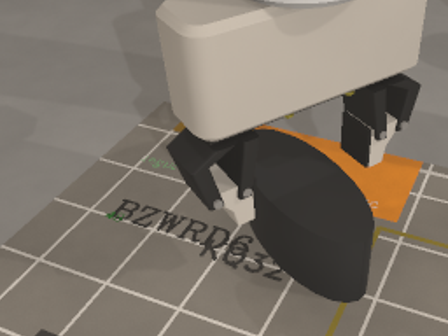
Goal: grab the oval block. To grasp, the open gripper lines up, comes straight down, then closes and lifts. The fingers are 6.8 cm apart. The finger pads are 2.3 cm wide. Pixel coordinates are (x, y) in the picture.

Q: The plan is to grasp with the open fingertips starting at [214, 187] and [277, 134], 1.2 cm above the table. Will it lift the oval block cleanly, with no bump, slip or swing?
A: No.
